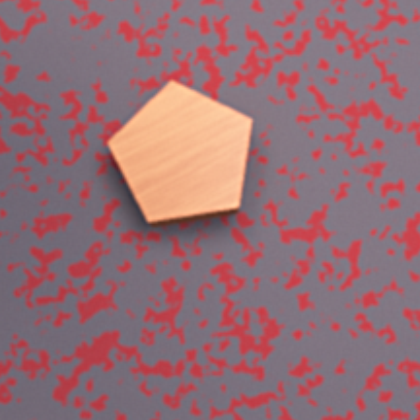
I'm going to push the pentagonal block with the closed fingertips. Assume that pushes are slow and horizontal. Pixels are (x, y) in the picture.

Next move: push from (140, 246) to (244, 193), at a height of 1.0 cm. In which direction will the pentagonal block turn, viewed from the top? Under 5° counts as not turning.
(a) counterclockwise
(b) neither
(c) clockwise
a
